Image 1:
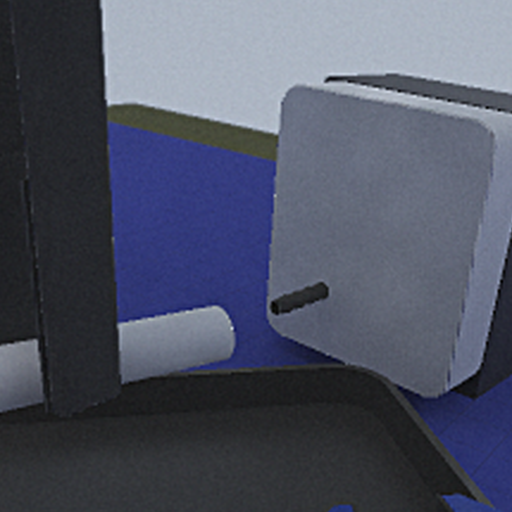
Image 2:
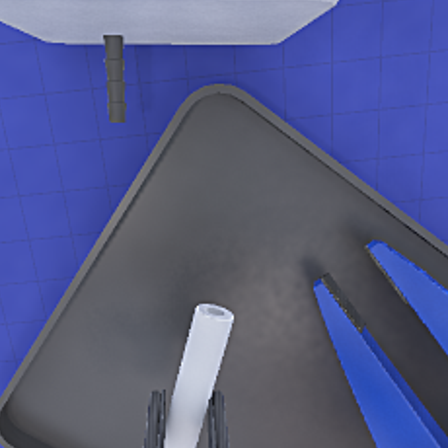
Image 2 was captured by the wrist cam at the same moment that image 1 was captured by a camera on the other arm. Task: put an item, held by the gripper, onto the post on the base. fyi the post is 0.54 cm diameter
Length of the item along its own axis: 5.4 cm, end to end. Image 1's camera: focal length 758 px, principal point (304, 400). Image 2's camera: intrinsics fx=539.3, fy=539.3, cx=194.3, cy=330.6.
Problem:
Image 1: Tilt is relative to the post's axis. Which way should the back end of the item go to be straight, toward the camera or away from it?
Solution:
Toward the camera, by 11°.
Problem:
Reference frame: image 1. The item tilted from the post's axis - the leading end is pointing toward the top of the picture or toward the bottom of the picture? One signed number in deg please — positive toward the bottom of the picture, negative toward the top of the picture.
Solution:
7
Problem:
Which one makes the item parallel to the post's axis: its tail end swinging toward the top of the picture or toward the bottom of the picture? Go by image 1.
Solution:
Down
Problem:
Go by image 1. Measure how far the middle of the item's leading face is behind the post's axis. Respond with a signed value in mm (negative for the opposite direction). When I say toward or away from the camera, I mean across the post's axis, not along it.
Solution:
-32
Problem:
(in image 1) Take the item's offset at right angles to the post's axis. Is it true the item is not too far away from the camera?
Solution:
Yes
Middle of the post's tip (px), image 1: (275, 307)
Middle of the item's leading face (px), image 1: (220, 332)
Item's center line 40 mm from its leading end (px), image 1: (25, 373)
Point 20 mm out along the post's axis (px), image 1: (225, 325)
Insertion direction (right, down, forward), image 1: [0.63, -0.33, 0.70]
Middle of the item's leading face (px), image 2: (215, 311)
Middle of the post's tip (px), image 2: (117, 122)
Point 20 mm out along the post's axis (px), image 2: (120, 196)
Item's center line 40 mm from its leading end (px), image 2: (182, 427)
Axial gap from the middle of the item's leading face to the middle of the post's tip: 50 mm
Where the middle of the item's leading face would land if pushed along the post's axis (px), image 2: (219, 125)
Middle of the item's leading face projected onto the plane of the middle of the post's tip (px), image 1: (361, 280)
